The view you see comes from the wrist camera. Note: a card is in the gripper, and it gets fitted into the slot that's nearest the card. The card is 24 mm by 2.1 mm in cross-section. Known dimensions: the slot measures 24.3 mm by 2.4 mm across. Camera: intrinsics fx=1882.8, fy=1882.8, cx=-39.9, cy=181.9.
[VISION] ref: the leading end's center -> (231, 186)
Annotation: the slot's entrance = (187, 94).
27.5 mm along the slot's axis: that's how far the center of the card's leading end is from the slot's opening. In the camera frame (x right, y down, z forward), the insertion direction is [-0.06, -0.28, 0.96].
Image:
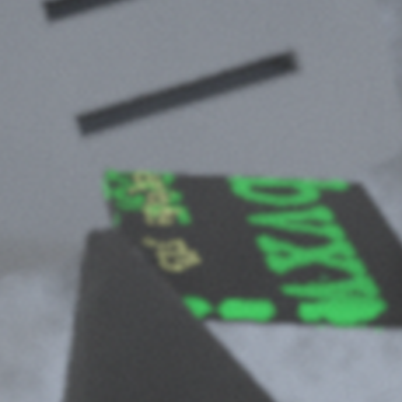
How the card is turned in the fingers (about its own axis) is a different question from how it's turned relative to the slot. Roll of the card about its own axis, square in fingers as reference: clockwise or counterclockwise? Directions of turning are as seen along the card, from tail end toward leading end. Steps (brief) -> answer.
Across its leading end, its midline runs from (103, 180) to (359, 191)
Square in the fingers, that would run from (102, 185) to (360, 186)
So it's rolled about 3° clockwise
So: clockwise

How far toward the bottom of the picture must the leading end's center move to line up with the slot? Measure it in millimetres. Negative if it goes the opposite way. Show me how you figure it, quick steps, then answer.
Leading end at (231, 186), slot at (187, 94)
Gap along the axis ≈ 27.5 mm
Pushed straight in, it lands at (181, 113)
Its miss has a component of 18.4 px toward the bottom of the picture
Scale that way ≈ 9.08 px/mm
Offset = 18.4 / 9.08 = 2.0 mm
So: -2.0

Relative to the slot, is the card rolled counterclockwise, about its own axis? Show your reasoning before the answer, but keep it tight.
Across its leading end, its midline runs from (103, 180) to (359, 191)
Matched to the slot, that would run from (107, 221) to (357, 150)
So it's rolled about 20° clockwise
So: no

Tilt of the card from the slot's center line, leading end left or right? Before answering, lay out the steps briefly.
Leading end at (231, 186)
30 mm back along its center line: (287, 304)
If it were straight, that would be at (306, 295)
The difference has a component of 17.7 px left
At about 12.69 px/mm, that's 17.7 / 12.69 = 1.4 mm
Its tail end leans asin(1.4 / 30) = 3° that way, so its leading end points right
So: right
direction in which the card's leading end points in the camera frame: [-0.01, -0.31, 0.95]
